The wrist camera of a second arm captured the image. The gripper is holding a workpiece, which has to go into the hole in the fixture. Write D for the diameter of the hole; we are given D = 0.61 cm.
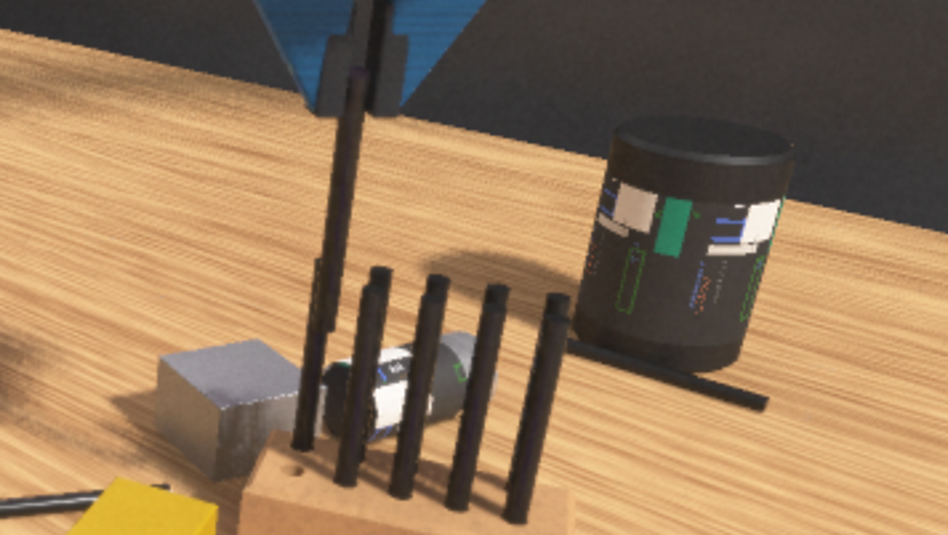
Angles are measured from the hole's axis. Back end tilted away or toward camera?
toward

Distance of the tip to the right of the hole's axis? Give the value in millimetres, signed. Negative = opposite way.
+3.1

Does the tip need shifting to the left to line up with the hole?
Yes
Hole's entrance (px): (292, 470)
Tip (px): (324, 327)
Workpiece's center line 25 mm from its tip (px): (335, 240)
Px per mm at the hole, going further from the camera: 2.0
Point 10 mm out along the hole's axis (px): (296, 435)
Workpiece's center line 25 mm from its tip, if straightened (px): (337, 228)
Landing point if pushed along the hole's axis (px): (304, 471)
